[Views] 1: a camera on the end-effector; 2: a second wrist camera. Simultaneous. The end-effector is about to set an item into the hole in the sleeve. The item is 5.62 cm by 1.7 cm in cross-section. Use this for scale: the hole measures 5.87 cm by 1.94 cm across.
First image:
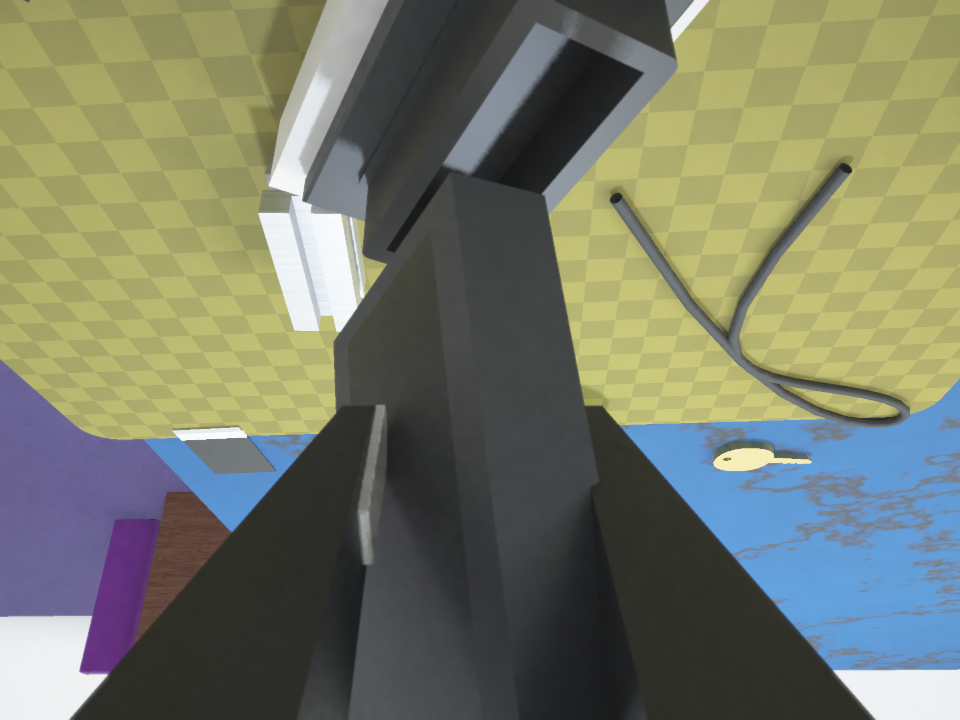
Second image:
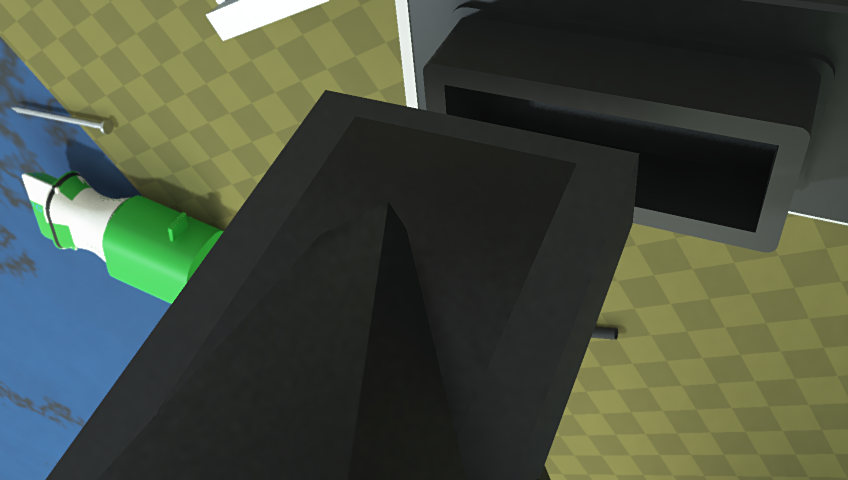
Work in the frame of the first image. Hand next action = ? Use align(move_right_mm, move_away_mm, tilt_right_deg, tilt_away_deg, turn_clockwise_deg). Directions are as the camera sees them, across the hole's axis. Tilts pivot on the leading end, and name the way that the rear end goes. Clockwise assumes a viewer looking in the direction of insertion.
align(12.9, -14.1, -6, -4, 0)
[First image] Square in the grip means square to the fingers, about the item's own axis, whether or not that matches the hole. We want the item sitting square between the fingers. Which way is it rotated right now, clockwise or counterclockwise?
Right now it's rotated clockwise, by 27.2°.
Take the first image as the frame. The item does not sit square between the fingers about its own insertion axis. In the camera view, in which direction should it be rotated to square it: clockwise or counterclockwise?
Counterclockwise
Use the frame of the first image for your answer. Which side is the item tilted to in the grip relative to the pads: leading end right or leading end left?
Left
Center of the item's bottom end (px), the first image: x=426, y=276
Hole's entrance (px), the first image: x=498, y=173
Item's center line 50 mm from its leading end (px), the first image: x=452, y=545
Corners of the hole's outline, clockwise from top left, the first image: x=536, y=22, x=644, y=72, x=472, y=276, x=385, y=250
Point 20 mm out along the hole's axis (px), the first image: x=500, y=263
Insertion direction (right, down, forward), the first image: [0.00, -0.86, 0.51]
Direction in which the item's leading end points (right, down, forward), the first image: [-0.11, -0.89, 0.45]
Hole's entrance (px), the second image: x=596, y=157
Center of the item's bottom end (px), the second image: x=476, y=154
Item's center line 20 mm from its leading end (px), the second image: x=430, y=239
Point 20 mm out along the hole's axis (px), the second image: x=563, y=228
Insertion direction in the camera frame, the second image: [0.40, -0.66, 0.64]
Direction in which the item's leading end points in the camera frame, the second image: [0.40, -0.74, 0.54]
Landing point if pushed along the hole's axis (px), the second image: x=500, y=114
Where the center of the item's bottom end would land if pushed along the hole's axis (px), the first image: x=427, y=224
